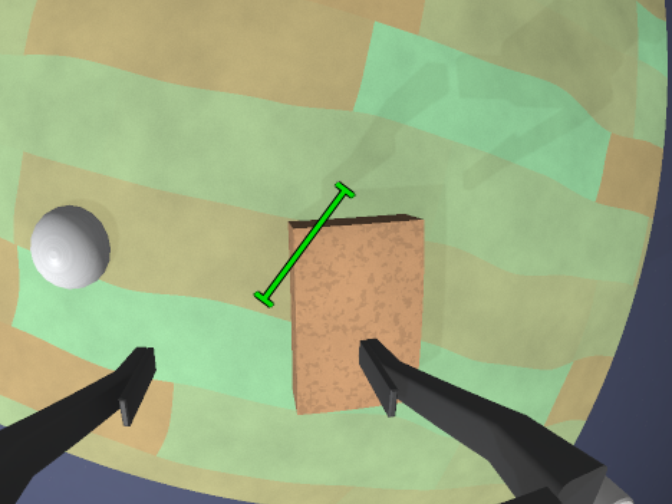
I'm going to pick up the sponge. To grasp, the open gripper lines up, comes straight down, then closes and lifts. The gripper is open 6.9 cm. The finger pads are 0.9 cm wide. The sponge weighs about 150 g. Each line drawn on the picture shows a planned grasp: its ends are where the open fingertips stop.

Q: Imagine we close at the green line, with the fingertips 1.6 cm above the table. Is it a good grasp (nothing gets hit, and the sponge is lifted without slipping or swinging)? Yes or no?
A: No
